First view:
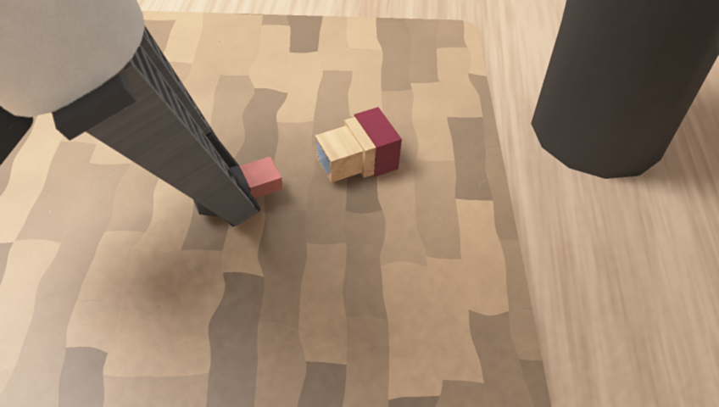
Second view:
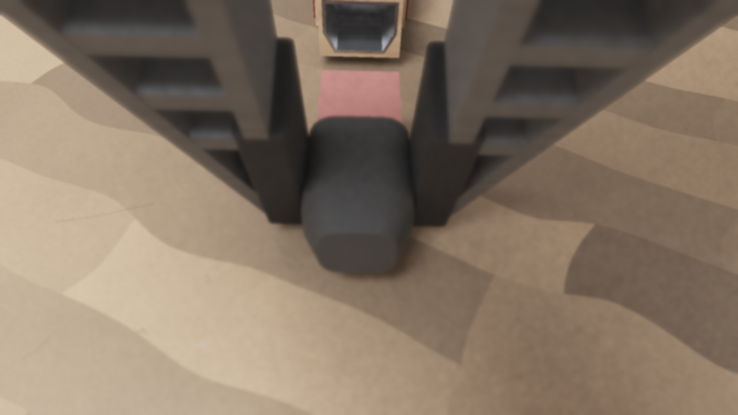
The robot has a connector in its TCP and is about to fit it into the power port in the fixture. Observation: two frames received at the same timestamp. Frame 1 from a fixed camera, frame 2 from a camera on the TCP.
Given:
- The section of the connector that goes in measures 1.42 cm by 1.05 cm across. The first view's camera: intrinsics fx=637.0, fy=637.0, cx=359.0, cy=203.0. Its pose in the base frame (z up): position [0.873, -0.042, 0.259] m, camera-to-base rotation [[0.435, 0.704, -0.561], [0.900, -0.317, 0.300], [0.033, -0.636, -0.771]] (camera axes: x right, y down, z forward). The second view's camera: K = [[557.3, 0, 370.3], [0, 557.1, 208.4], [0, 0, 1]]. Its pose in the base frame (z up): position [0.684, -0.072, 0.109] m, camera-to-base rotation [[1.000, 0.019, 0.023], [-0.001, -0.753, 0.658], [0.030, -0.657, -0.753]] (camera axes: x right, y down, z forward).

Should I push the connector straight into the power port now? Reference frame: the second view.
Yes. It's lined up and straight, so slide it straight in.
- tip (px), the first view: (276, 174)
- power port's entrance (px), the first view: (323, 159)
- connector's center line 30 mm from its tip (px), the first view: (213, 195)
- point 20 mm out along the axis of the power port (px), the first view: (283, 172)
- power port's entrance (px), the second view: (359, 28)
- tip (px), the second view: (360, 93)
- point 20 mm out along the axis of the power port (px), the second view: (358, 83)
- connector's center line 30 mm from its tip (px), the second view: (357, 210)
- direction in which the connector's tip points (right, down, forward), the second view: [0.00, -0.75, 0.66]
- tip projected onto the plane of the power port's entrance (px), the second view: (361, 28)
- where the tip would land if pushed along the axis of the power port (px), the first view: (323, 159)
